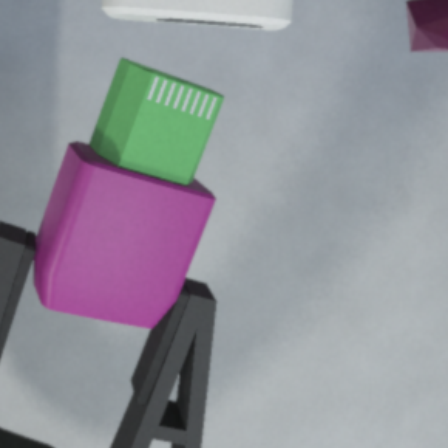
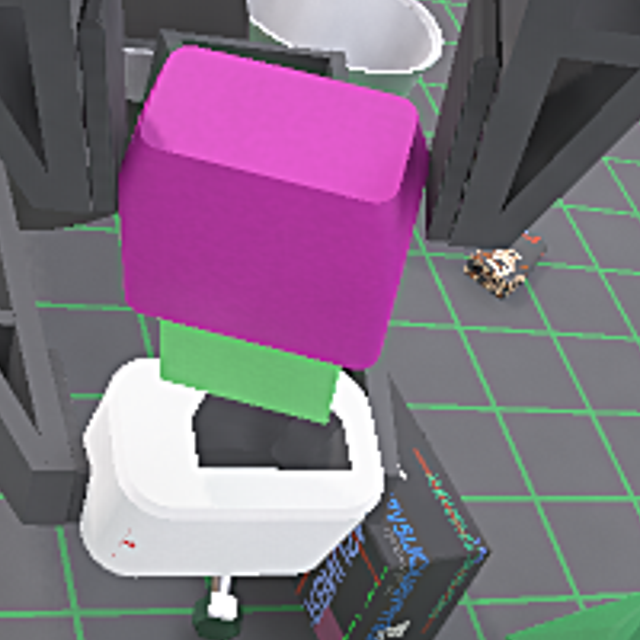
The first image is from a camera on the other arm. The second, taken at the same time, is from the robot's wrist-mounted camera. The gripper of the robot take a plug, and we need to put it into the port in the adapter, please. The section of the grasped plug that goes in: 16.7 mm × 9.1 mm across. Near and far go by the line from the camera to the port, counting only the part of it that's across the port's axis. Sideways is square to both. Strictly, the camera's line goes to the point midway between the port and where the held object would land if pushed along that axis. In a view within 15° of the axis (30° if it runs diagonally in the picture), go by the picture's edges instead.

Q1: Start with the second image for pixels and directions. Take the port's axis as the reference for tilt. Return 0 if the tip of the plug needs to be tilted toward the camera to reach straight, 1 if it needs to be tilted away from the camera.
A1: 0
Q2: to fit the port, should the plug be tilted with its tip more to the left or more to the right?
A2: left
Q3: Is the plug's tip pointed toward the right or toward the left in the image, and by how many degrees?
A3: Toward the right, 12°
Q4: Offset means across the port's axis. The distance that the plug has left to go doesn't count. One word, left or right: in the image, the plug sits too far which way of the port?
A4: left
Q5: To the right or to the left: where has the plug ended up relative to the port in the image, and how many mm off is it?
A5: To the left, 5 mm
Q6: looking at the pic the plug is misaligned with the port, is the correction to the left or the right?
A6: to the right
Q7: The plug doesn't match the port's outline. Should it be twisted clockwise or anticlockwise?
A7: anticlockwise
